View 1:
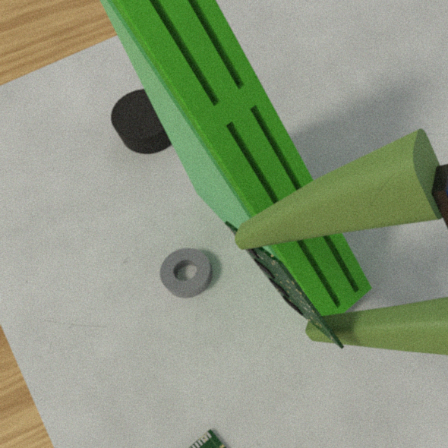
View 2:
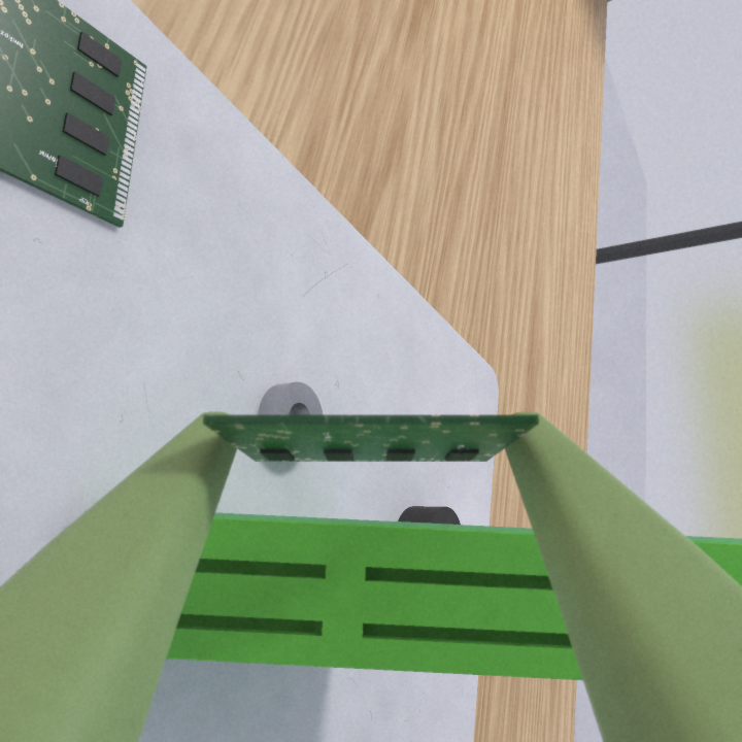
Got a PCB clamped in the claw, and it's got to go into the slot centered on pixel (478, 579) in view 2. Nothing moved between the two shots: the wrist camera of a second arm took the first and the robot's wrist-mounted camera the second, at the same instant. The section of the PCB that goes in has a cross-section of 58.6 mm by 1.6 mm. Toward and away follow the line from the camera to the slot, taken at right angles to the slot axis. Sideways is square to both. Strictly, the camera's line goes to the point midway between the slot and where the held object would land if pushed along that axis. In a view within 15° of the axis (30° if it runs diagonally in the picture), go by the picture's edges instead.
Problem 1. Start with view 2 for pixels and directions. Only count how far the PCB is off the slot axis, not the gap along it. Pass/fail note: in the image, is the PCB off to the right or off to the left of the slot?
Off to the left
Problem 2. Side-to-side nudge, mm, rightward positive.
28.8 mm
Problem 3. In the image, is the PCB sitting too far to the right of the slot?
No
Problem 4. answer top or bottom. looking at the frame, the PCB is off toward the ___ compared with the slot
top
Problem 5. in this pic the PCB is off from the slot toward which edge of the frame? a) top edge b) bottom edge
a
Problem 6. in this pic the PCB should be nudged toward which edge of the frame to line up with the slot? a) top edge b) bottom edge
b
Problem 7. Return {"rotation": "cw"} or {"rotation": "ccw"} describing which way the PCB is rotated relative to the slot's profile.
{"rotation": "ccw"}
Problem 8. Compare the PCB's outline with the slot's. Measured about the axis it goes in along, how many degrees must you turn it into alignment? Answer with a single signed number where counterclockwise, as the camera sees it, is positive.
-3 degrees
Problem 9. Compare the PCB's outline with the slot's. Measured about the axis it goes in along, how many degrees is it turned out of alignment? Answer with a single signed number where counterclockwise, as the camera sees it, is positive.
+3 degrees
